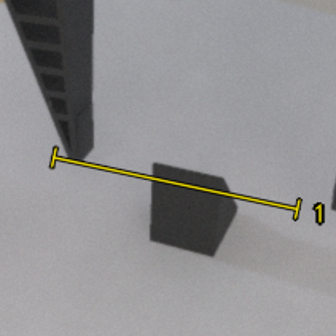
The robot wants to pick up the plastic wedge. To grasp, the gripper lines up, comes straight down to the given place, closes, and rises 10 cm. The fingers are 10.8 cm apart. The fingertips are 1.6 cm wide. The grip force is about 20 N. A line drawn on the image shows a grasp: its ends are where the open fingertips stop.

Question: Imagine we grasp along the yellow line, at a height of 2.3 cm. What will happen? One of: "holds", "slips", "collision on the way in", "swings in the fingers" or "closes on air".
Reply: holds
